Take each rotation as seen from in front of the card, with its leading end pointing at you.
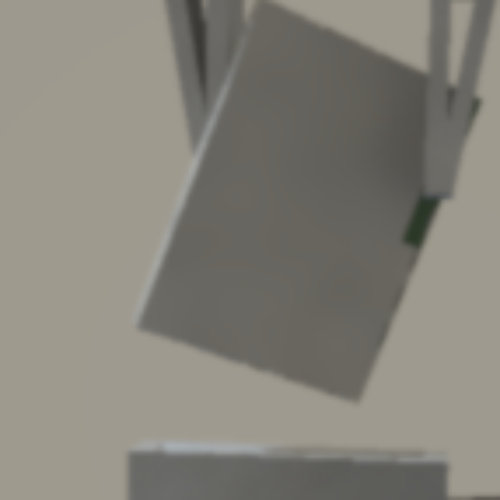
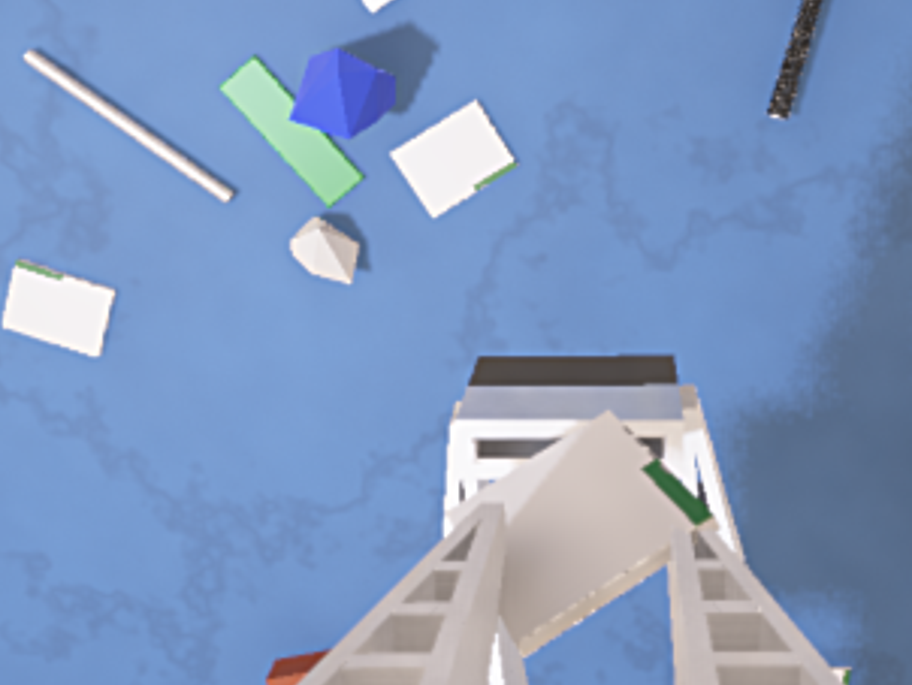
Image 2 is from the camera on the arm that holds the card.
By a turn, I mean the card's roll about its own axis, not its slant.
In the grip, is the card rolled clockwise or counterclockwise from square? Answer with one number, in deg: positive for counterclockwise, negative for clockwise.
-26

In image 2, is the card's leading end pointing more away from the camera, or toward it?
away
